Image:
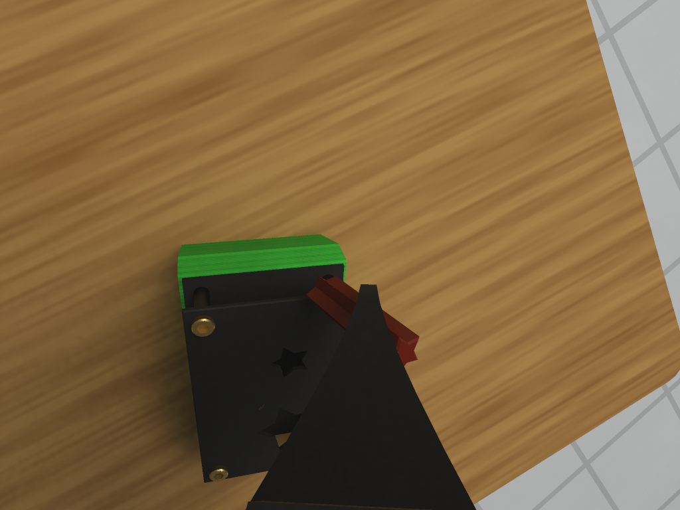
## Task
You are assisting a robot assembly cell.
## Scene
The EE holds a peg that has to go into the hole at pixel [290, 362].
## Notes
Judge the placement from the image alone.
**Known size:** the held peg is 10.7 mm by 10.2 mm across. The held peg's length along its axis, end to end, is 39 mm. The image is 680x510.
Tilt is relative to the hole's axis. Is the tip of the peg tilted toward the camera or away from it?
away

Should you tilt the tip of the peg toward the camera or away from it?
toward

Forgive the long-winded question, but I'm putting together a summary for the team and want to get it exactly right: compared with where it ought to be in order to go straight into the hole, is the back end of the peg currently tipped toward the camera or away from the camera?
Toward

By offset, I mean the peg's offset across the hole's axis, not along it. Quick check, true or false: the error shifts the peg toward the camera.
True

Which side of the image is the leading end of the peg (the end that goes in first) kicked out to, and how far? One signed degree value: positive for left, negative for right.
18°

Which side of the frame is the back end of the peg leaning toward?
Right

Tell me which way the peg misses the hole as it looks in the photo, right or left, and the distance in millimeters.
Right, 16 millimeters

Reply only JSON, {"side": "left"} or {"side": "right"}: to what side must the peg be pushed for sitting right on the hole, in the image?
{"side": "left"}
